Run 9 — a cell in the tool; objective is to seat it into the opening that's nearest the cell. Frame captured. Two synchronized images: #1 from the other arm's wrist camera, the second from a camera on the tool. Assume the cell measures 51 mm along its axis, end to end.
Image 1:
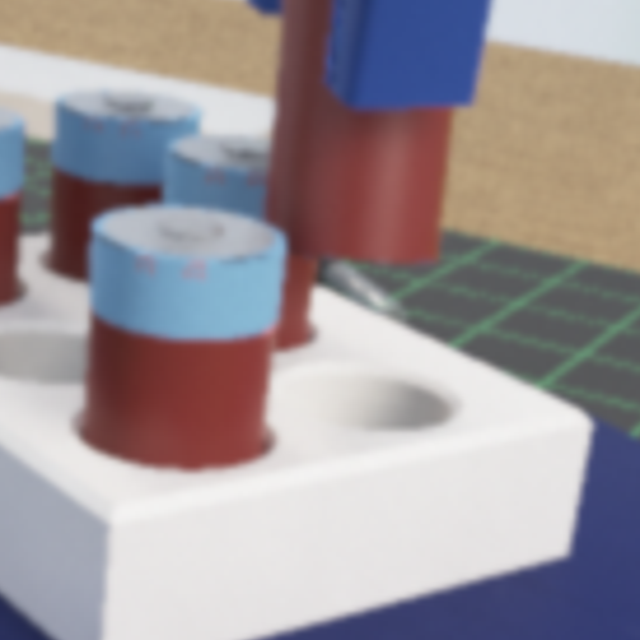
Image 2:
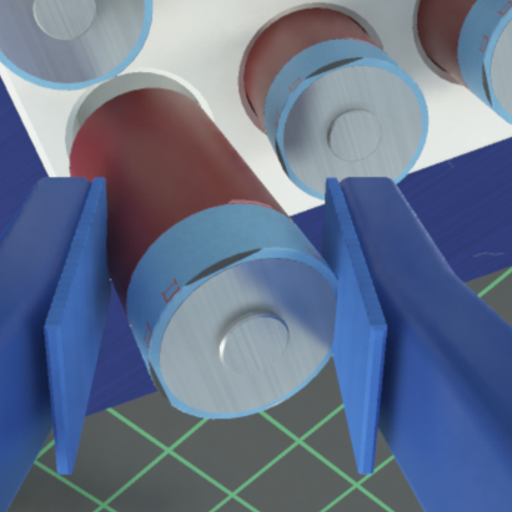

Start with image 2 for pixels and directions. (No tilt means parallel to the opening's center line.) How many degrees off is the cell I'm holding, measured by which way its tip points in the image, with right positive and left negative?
-12°
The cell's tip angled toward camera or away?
toward
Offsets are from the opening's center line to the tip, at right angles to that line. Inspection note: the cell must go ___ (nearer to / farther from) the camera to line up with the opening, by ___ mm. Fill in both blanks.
Farther from, 5.9 mm
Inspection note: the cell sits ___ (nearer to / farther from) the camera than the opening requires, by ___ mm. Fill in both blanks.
Nearer to, 5.9 mm
